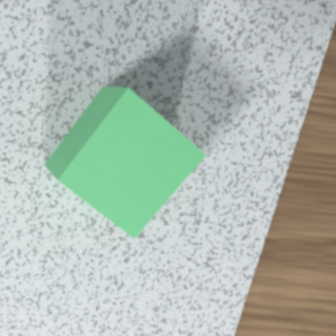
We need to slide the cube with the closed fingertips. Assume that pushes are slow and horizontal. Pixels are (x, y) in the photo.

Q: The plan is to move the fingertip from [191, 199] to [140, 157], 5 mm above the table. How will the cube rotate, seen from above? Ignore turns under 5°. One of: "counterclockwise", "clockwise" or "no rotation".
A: counterclockwise
